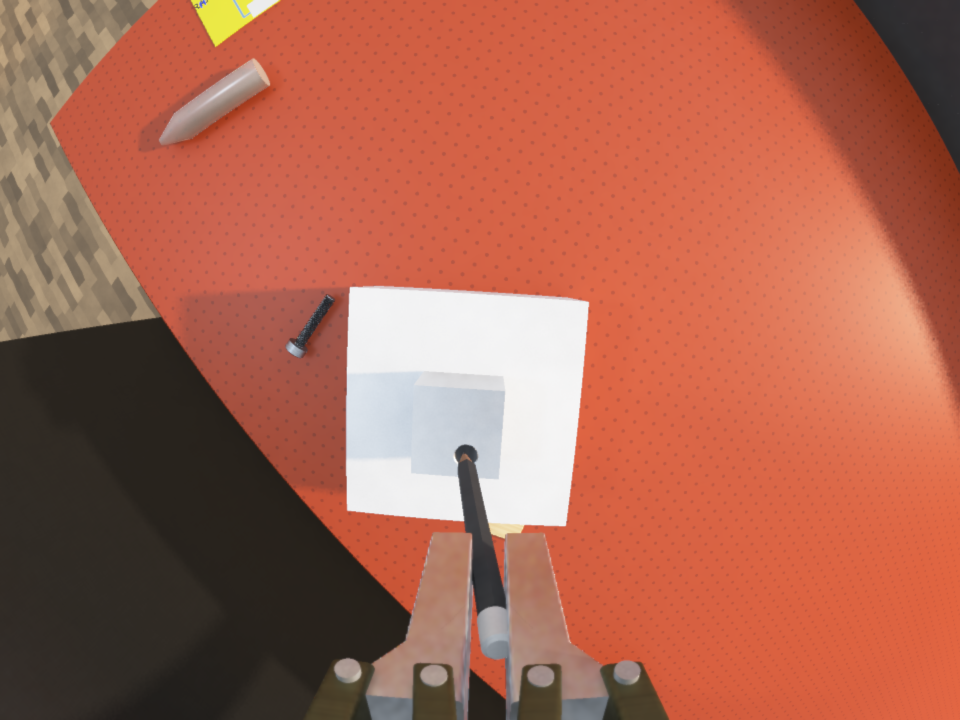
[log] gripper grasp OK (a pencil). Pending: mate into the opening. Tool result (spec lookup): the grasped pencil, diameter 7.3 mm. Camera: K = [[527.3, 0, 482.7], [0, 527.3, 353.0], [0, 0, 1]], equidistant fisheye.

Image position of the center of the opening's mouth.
(465, 455)

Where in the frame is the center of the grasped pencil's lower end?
(463, 453)

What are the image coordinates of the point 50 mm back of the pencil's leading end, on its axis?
(474, 512)

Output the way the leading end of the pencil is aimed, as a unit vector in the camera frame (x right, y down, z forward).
[-0.10, -0.18, 0.98]

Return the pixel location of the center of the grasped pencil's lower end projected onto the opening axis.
(461, 488)

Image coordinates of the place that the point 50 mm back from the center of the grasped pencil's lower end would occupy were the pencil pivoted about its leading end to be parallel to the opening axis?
(455, 506)

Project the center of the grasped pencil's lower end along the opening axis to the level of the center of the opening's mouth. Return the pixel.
(468, 425)

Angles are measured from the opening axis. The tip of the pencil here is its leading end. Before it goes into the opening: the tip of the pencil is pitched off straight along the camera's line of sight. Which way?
Toward the lens

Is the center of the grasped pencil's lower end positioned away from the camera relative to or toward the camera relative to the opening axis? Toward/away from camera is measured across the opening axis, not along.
toward

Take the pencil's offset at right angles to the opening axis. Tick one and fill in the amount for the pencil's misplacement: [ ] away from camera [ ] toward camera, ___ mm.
Toward camera, 15.0 mm

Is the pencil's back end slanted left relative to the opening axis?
no

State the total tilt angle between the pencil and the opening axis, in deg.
7°
